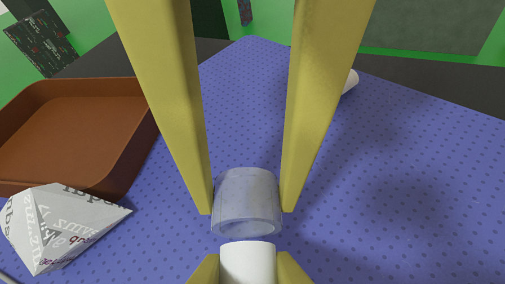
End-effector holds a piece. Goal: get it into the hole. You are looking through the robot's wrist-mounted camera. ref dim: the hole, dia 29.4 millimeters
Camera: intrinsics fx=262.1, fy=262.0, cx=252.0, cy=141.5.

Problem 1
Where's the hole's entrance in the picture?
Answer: (247, 229)
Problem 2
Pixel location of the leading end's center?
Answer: (247, 247)
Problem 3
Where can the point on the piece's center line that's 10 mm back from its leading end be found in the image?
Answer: (248, 268)
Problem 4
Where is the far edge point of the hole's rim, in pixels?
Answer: (247, 237)
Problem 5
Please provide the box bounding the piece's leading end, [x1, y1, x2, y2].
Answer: [220, 240, 275, 252]
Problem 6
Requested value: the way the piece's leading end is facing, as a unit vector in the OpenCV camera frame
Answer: [-0.03, -0.84, 0.55]
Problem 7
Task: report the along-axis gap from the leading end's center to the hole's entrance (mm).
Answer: 8.9
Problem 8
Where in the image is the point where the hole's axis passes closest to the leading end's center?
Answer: (247, 247)
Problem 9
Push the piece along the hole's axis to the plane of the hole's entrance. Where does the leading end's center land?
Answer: (247, 229)
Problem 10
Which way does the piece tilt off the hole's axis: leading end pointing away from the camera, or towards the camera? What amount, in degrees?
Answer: 2.2° towards
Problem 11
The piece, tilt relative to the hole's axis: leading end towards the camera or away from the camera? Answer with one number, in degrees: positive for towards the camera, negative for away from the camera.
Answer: 2.2
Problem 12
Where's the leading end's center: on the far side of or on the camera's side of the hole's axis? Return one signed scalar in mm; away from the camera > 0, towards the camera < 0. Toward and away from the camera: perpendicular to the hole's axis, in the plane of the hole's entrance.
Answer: -0.1
